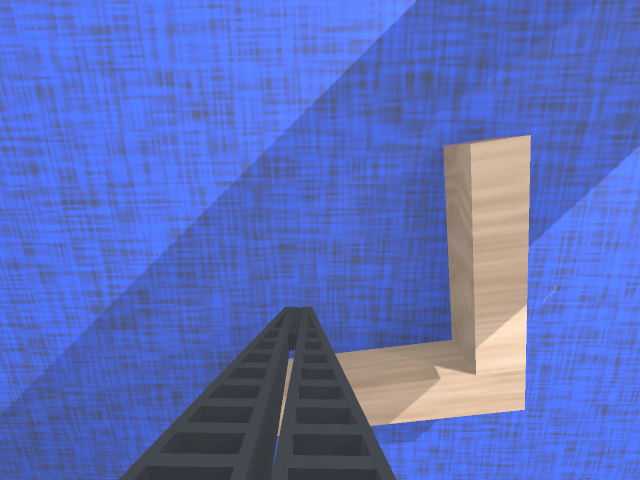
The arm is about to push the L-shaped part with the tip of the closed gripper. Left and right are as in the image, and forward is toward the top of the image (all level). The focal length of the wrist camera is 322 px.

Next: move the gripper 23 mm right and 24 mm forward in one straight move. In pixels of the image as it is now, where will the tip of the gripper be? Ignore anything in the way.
(358, 257)

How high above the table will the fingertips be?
16 mm

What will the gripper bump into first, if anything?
Nothing
